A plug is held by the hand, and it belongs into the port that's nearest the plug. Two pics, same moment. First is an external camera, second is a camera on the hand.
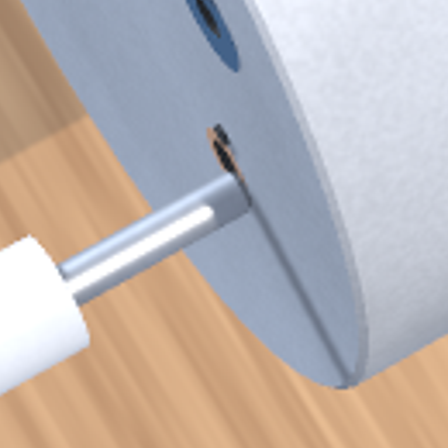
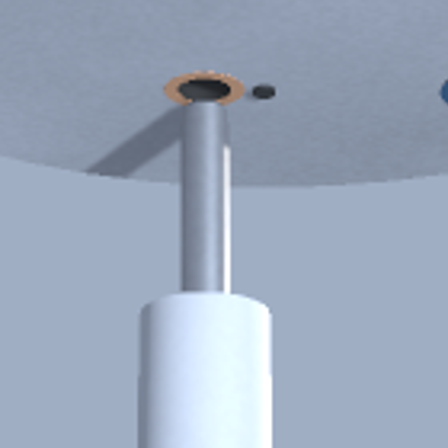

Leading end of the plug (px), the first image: (243,188)
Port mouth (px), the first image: (227,162)
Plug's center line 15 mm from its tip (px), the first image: (89,273)
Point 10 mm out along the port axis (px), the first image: (125,219)
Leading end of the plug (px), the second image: (204,105)
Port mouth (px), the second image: (204,89)
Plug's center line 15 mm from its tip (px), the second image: (204,277)
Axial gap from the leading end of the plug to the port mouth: 0.2 mm
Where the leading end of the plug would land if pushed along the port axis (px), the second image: (204,103)
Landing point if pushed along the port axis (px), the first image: (244,187)
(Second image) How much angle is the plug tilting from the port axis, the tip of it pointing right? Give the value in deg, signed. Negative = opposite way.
0
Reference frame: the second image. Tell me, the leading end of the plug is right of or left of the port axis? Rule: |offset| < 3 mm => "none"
none
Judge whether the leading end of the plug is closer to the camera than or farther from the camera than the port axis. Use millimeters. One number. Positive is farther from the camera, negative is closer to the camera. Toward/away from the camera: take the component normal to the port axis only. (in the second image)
2.8
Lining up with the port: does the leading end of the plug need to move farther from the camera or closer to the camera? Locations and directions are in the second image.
Closer
